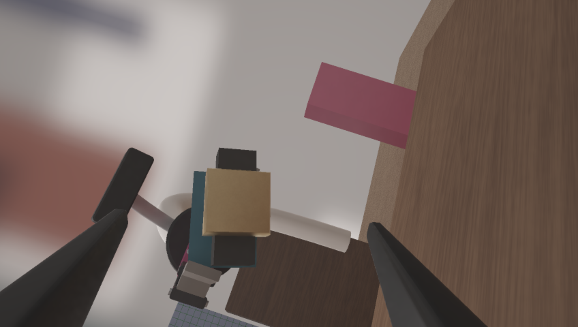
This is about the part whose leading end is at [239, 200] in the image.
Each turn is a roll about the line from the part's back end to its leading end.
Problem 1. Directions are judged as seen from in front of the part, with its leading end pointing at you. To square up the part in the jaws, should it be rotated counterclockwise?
No
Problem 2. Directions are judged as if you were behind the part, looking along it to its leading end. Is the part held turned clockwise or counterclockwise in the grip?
Clockwise
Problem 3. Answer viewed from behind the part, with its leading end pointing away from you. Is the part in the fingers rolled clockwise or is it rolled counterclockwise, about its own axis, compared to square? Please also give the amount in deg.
Clockwise, 19°
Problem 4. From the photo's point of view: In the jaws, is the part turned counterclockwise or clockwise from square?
Counterclockwise
